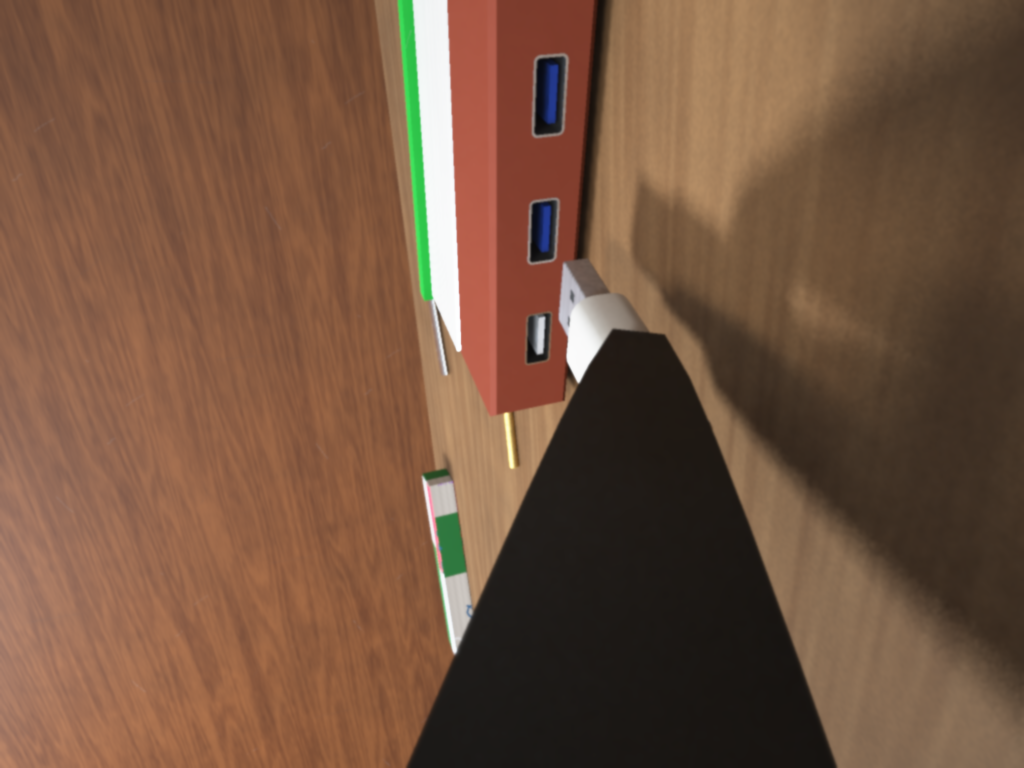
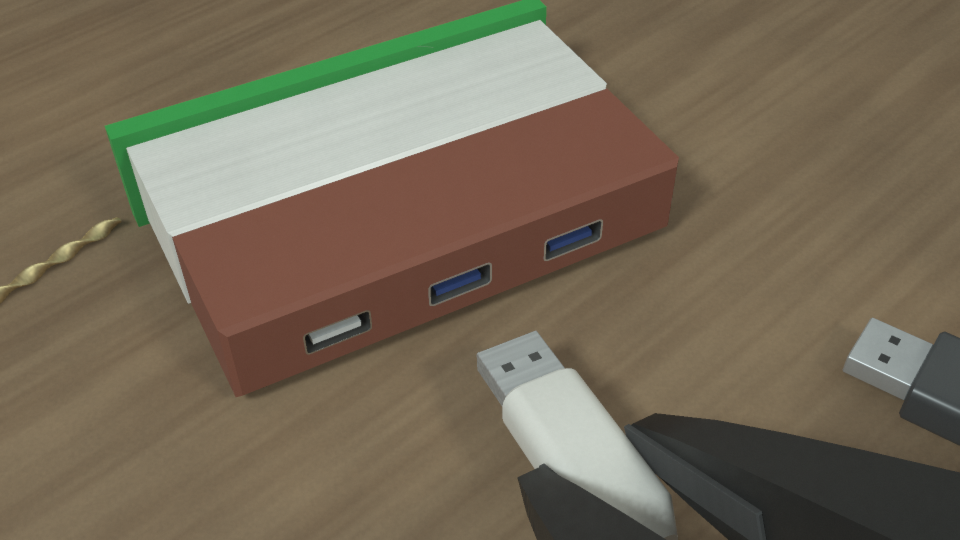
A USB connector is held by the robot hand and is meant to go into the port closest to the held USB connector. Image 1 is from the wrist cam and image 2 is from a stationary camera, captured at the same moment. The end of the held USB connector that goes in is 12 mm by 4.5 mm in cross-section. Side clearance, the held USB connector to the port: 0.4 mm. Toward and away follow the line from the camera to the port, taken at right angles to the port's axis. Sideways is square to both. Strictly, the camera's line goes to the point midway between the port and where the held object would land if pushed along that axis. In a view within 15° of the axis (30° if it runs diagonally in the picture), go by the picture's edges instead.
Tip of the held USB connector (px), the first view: x=573, y=289
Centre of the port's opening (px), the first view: x=543, y=231
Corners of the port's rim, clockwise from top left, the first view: x=531, y=202, x=557, y=199, x=554, y=259, x=529, y=263
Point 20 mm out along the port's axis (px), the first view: x=583, y=284
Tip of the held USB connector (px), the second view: x=506, y=349
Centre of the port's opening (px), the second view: x=460, y=284
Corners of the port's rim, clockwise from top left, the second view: x=430, y=286, x=489, y=263, x=489, y=282, x=431, y=305
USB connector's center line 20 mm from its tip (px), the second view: x=562, y=427
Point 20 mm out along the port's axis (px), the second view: x=512, y=355
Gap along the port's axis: 20 mm
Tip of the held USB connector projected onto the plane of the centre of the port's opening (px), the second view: x=456, y=279
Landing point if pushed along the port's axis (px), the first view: x=534, y=237

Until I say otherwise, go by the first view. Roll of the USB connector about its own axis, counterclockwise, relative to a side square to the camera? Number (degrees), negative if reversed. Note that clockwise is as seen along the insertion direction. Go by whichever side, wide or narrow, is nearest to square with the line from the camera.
-29.0

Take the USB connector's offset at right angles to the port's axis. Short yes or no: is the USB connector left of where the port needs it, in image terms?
Yes

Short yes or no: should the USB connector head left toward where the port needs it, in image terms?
No

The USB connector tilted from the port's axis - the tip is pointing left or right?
Right
